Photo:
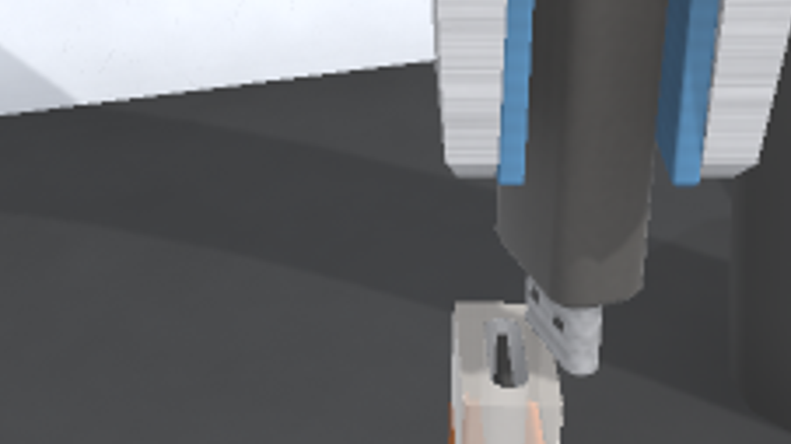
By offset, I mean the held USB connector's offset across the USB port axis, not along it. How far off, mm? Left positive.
-4 mm
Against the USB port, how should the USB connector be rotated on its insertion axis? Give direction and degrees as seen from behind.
Clockwise 19.9°
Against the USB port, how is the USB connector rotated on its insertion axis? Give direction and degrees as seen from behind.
Anticlockwise 19.9°
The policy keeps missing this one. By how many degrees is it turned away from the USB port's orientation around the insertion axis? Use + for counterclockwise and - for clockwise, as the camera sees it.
19.9°
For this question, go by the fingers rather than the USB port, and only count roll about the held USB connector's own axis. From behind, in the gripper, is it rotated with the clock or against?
against
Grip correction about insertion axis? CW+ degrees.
+19.9°
